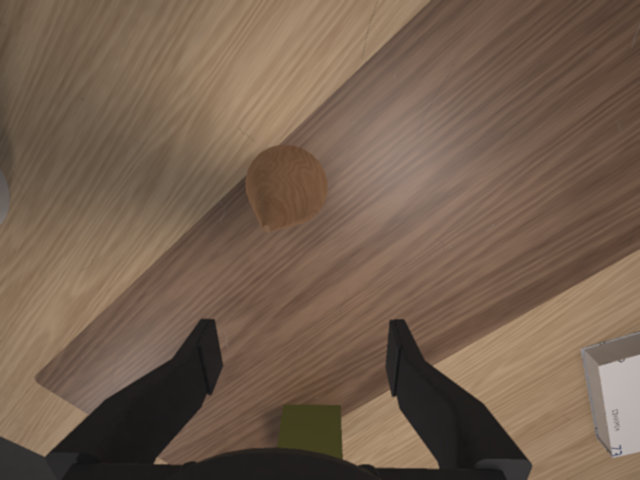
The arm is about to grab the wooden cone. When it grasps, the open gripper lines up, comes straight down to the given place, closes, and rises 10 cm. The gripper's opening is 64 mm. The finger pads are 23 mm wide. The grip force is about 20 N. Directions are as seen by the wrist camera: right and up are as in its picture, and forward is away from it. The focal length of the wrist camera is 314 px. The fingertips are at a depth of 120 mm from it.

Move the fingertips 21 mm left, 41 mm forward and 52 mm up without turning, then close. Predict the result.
It's held firmly, and lifts cleanly.

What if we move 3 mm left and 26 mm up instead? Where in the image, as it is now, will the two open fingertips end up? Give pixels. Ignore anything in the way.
[212, 274] and [380, 274]
